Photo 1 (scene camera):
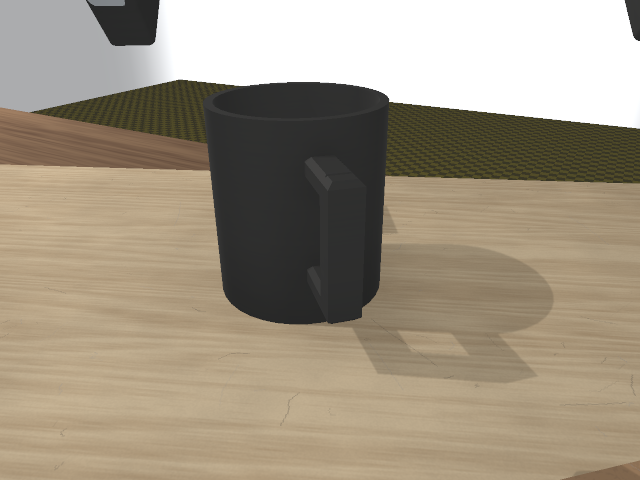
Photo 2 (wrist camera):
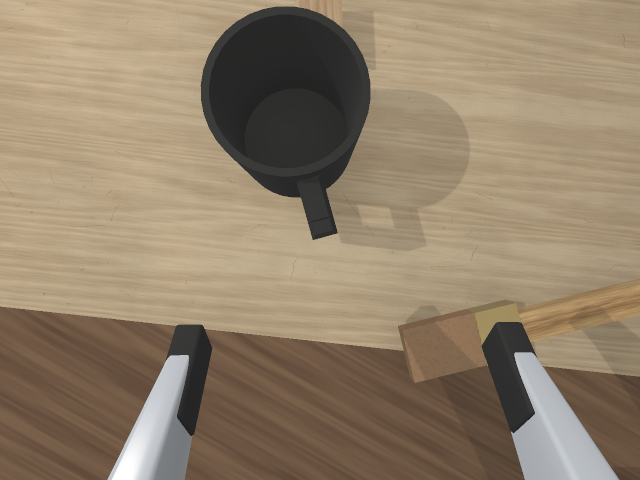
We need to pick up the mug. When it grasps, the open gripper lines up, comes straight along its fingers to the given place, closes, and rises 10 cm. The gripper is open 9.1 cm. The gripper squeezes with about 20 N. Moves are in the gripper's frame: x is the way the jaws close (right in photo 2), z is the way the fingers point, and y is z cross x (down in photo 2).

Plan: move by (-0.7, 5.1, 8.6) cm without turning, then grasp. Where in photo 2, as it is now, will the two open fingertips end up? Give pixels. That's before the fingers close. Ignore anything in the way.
(243, 249) and (399, 248)

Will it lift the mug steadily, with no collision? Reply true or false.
false

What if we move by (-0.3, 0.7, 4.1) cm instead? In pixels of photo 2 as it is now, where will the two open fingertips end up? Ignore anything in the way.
(224, 257) and (443, 256)

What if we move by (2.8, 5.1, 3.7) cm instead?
(301, 323) and (485, 321)
